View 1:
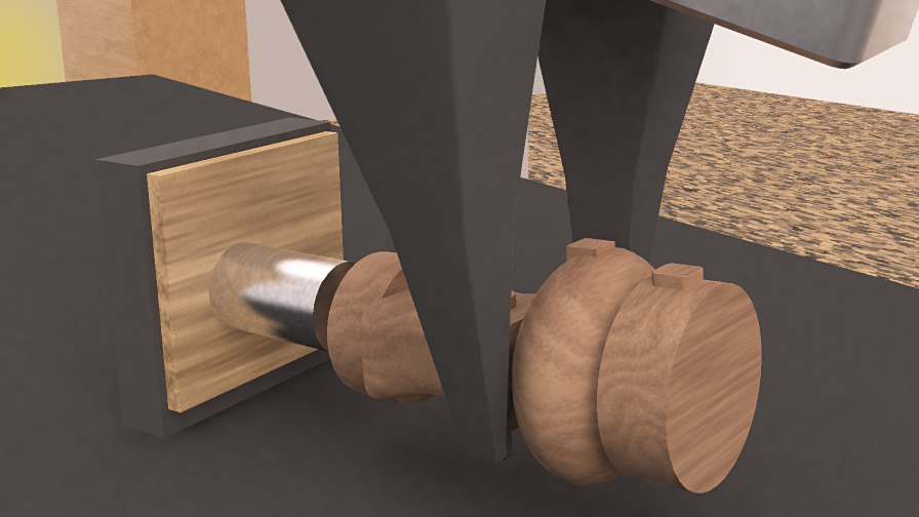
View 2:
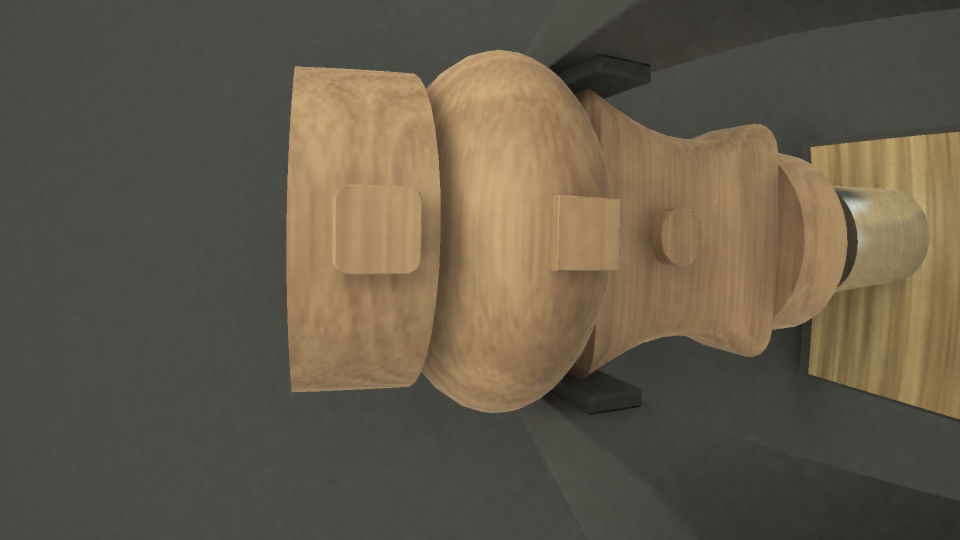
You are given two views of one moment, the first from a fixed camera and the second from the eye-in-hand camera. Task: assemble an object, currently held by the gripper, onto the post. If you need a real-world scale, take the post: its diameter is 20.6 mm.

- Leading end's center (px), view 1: (376, 322)
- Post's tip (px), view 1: (343, 307)
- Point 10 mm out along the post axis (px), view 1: (379, 315)
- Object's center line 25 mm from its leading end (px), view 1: (467, 340)
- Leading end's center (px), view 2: (777, 241)
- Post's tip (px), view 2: (814, 239)
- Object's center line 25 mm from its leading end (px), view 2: (677, 237)
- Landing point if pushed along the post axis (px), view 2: (807, 239)
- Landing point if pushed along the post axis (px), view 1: (344, 315)
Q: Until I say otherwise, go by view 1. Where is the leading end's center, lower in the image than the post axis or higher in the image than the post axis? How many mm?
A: 1.7 mm lower
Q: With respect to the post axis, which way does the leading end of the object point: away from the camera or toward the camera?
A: Away
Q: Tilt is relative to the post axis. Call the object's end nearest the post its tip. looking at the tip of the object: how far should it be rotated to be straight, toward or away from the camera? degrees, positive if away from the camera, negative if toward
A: -5°
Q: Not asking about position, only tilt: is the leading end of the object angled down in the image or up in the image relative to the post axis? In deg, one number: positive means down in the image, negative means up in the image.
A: 1
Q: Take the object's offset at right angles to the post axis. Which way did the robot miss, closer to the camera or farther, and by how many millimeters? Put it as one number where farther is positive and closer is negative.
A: +0.8 mm
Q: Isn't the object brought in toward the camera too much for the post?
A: No
